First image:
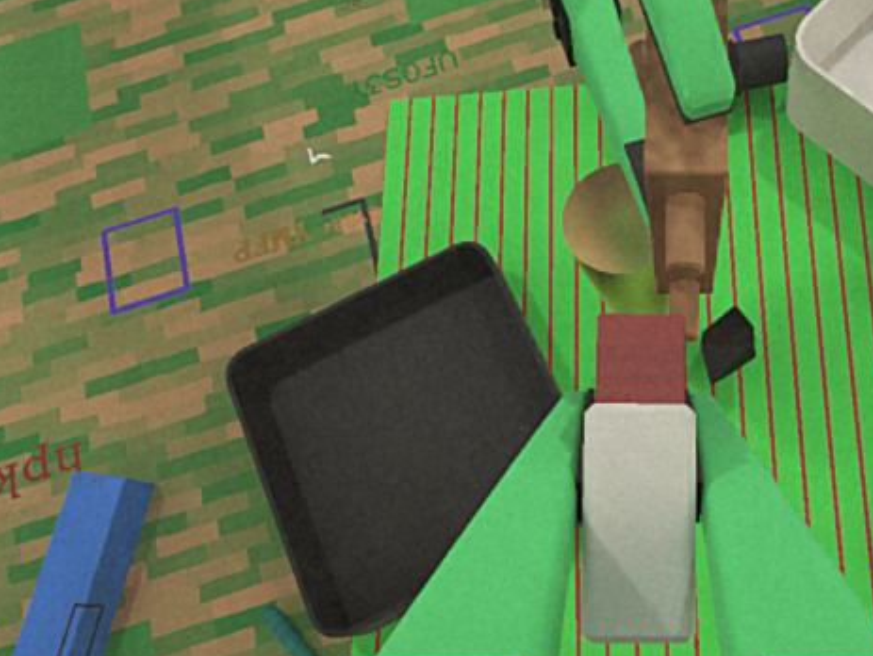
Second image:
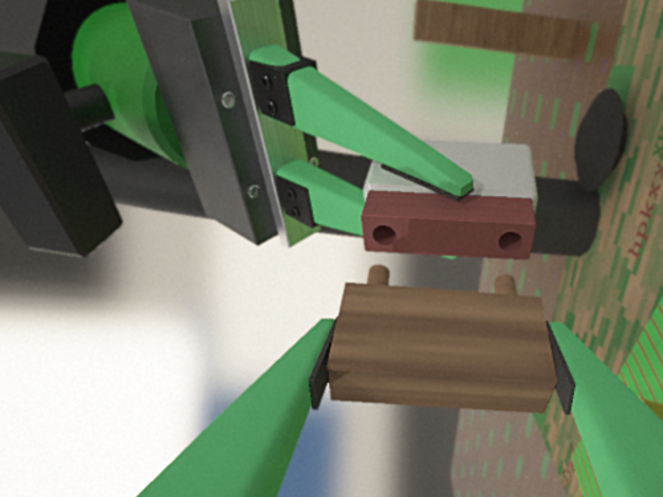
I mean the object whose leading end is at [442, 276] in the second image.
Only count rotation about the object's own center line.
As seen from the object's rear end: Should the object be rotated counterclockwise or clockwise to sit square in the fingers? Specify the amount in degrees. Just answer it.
counterclockwise, 4°
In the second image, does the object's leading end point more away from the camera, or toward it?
away
